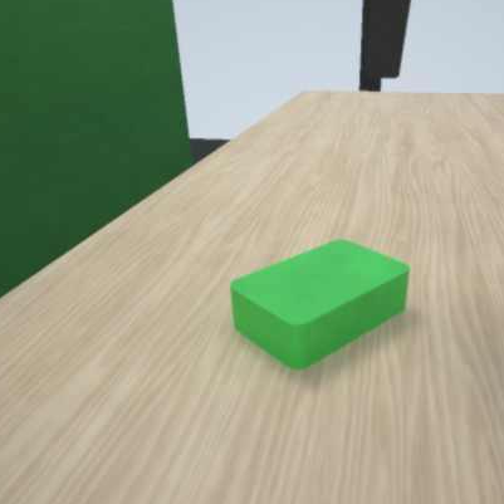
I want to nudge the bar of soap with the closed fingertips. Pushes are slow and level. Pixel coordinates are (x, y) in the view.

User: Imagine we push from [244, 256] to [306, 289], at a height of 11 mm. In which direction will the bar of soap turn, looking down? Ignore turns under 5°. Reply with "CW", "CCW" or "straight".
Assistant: straight
